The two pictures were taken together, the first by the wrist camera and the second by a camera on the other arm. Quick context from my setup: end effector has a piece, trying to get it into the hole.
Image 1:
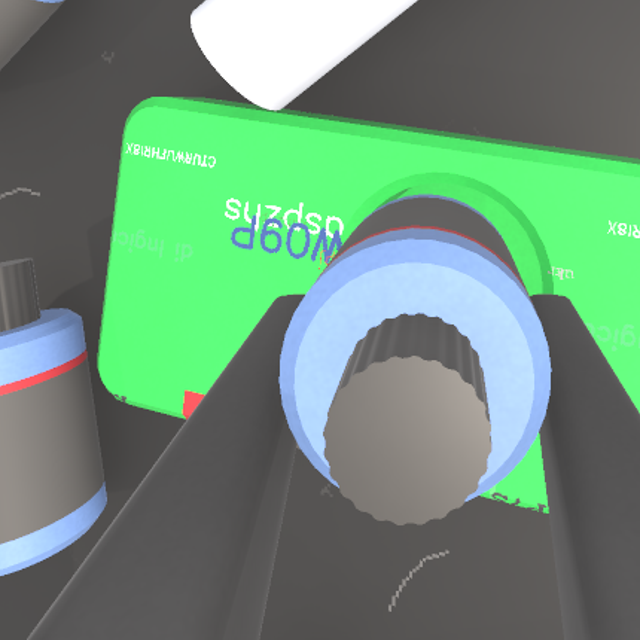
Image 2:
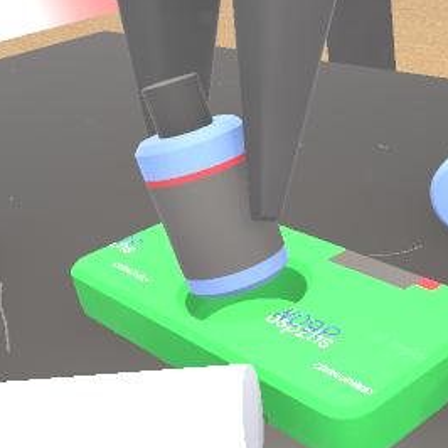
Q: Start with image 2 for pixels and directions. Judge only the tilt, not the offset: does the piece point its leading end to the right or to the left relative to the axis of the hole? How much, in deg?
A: Right, 8°
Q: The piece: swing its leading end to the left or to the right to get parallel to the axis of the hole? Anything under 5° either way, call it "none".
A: Left
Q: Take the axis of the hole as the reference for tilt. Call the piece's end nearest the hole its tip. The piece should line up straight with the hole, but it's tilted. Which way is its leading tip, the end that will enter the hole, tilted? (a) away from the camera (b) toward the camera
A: b
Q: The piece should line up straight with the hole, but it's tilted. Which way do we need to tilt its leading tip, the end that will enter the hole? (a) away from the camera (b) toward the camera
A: a
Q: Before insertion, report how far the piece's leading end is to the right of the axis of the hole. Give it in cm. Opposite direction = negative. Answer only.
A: -0.06
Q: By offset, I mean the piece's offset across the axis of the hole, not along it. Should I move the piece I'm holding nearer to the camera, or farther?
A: I should move it farther.
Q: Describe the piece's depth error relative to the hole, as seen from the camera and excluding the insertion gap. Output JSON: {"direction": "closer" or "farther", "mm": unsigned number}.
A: {"direction": "closer", "mm": 2.1}
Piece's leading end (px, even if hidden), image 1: [426, 280]
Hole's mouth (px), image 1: [439, 286]
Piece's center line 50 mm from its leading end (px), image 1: [409, 422]
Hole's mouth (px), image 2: [245, 286]
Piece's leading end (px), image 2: [241, 278]
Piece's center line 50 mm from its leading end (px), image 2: [173, 94]
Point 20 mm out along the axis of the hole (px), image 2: [232, 220]
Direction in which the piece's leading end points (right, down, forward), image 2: [0.26, 0.87, 0.42]
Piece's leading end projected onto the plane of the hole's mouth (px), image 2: [243, 290]
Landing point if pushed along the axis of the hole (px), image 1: [432, 274]
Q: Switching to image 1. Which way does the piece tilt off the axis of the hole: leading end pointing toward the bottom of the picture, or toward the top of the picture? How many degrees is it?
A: 0°
